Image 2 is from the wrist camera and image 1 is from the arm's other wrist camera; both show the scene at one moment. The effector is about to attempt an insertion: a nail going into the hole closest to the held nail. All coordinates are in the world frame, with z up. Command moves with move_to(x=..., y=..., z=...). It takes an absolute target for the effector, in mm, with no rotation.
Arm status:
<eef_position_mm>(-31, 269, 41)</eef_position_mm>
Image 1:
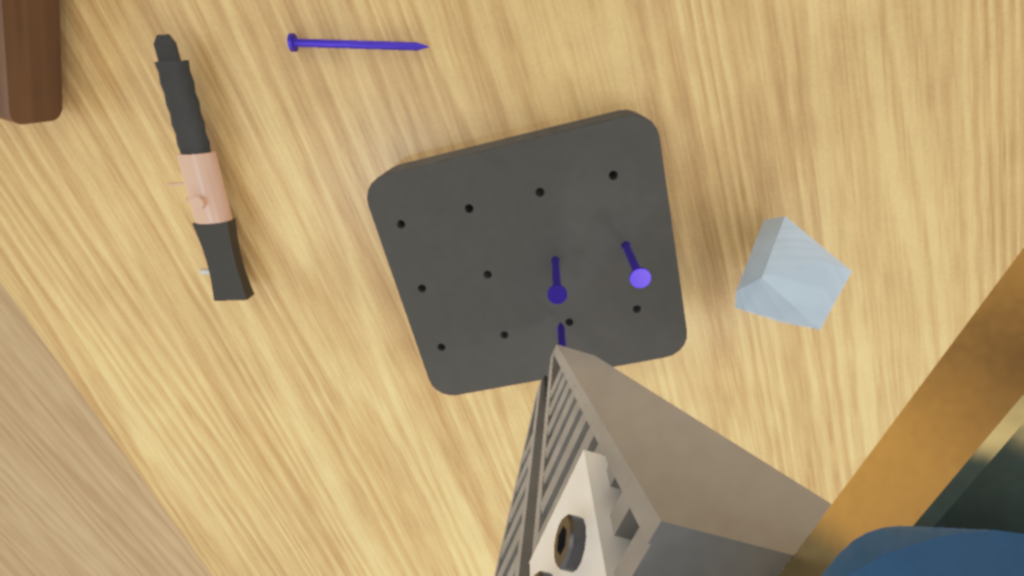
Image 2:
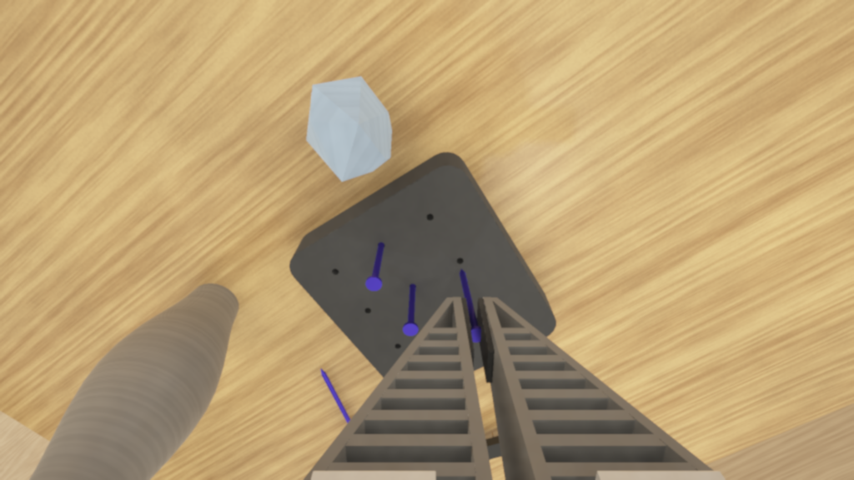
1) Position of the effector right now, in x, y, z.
(-31, 269, 41)

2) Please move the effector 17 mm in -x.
move_to(x=-48, y=269, z=41)

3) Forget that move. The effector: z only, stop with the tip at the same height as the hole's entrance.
move_to(x=-31, y=269, z=40)
